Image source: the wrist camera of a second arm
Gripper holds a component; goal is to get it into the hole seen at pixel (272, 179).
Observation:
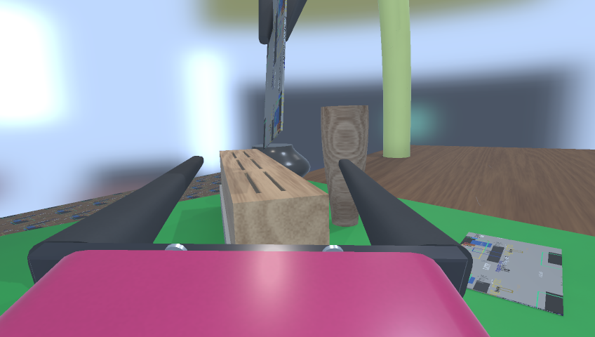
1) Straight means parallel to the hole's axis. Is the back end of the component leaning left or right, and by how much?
Right, 4°
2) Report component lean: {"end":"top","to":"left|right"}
{"end":"top","to":"right"}
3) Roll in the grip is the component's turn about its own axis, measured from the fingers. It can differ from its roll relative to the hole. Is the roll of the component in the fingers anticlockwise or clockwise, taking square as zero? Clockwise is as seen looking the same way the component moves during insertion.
anticlockwise
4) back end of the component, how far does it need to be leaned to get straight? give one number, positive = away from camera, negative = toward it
-15°
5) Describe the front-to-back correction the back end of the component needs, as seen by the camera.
Leaning toward the camera
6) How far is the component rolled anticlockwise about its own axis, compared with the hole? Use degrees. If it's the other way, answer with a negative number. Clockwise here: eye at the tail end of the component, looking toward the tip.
-1
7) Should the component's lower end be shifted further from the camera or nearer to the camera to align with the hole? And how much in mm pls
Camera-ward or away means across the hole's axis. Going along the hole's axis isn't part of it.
Hard to tell from this view: somewhere between 9.0 mm nearer and 3.0 mm further. A closer look or another angle would help.
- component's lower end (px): (271, 141)
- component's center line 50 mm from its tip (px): (274, 50)
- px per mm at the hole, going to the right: 2.0
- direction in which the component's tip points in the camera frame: [-0.03, 0.99, -0.11]
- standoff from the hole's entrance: 18.8 mm
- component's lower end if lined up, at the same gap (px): (270, 142)
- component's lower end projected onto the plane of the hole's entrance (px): (272, 177)
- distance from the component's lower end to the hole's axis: 5.6 mm
